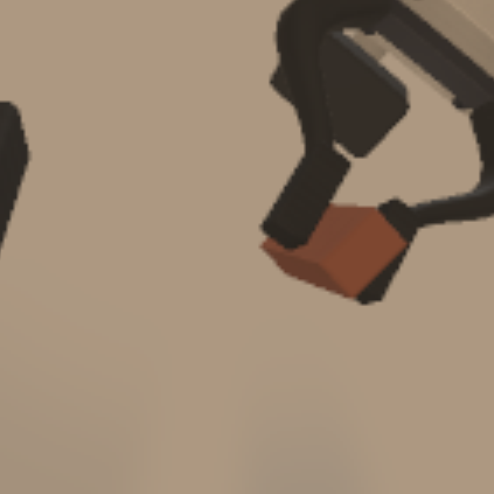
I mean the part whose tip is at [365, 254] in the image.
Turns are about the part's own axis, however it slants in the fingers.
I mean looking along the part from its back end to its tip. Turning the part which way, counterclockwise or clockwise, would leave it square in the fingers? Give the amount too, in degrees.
Clockwise, 10.4°
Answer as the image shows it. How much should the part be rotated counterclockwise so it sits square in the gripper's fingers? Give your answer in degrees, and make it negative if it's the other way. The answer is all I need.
10.4
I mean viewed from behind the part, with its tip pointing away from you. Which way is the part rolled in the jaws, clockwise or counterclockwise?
Counterclockwise
